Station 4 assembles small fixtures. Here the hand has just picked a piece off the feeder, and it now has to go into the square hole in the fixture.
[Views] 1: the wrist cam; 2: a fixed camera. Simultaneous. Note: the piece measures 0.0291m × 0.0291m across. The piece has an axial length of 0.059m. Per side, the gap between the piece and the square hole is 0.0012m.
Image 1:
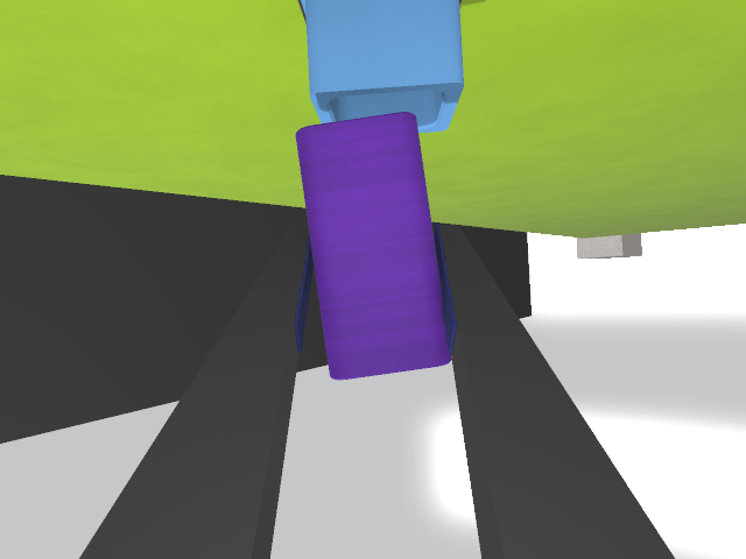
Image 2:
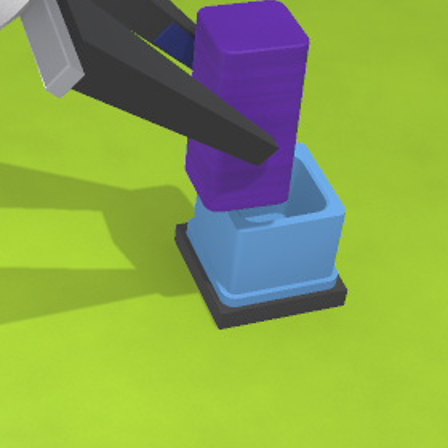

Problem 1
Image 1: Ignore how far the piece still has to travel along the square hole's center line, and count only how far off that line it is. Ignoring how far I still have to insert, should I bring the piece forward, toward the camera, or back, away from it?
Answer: I should bring it back.
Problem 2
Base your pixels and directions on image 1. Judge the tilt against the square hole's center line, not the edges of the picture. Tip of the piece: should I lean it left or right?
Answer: Right.
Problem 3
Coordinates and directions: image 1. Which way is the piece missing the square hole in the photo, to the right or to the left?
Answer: It's missing it to the left.
